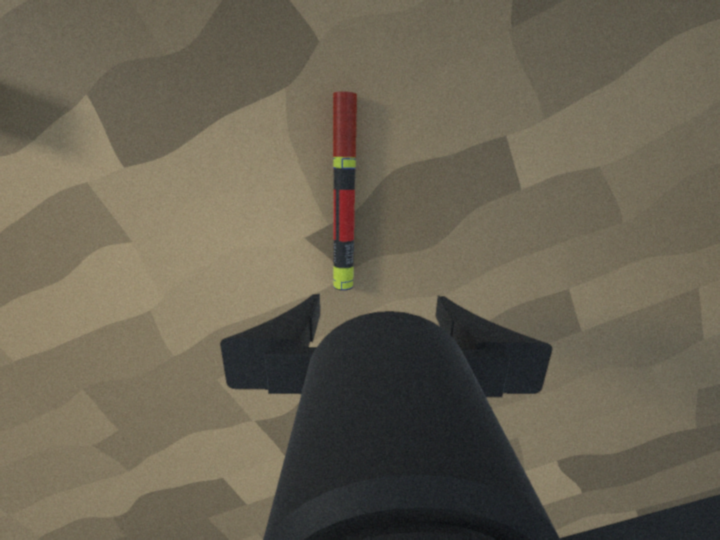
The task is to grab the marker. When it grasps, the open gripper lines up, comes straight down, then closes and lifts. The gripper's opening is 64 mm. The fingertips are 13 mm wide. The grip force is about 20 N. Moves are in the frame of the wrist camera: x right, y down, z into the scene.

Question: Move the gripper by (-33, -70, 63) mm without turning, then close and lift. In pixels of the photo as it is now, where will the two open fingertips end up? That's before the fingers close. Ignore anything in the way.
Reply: (288, 202) and (372, 204)

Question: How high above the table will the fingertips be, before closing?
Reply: 6 mm

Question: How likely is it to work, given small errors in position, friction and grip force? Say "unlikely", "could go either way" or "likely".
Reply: likely

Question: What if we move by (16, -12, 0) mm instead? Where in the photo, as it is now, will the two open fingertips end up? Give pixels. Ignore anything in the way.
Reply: (349, 282) and (465, 283)

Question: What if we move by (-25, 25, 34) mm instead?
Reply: (288, 336) and (385, 338)
